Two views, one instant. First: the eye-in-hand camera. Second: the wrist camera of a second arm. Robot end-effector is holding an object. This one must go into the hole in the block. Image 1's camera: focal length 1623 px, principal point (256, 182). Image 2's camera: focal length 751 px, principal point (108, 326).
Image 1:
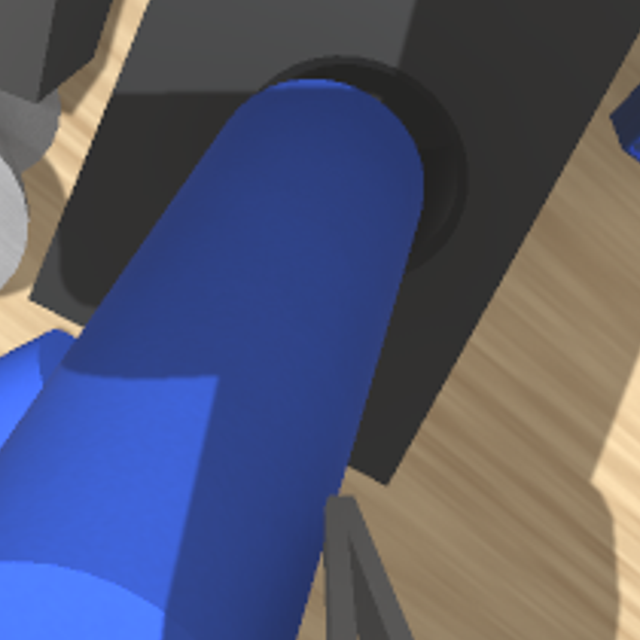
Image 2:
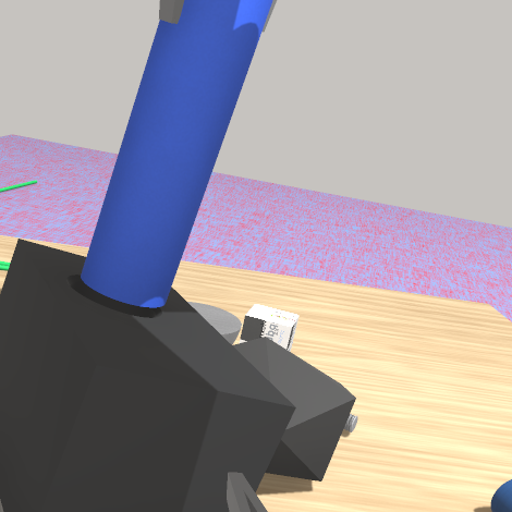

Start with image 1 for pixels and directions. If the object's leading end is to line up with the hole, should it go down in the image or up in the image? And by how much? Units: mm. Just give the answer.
up, 0.9 mm
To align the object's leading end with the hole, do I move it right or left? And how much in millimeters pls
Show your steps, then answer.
Tip at (316, 182), hole at (347, 172)
Gap along the axis ≈ 2.4 mm
Pushed straight in, it lands at (320, 176)
Its miss has a component of 27.2 px left
Scale that way ≈ 7.3 px/mm
Offset = 27.2 / 7.3 = 3.7 mm
So: right, 3.7 mm
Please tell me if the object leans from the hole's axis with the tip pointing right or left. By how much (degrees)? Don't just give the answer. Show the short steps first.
Tip at (316, 182)
50 mm back along its center line: (238, 345)
If it were straight, that would be at (211, 342)
The difference has a component of 26.7 px right
At about 9.19 px/mm, that's 26.7 / 9.19 = 2.9 mm
Its rear end leans asin(2.9 / 50) = 3° that way, so its tip points left
So: left, 3 degrees
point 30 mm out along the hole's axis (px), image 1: (295, 257)
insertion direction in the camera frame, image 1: [0.25, -0.34, 0.91]
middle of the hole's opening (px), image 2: (114, 295)
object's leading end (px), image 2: (123, 288)
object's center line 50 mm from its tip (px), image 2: (173, 137)
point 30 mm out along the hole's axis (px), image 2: (147, 207)
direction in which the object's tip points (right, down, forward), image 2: [-0.30, 0.89, 0.33]
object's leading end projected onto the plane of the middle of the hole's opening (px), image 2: (120, 295)
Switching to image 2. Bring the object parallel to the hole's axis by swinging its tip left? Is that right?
yes
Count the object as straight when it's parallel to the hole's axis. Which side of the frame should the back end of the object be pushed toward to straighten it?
Right
